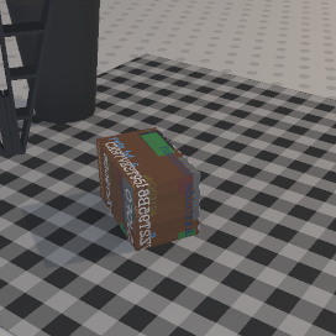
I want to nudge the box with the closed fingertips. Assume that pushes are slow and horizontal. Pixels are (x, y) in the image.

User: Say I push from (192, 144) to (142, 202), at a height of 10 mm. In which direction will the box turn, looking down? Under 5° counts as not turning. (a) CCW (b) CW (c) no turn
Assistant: a
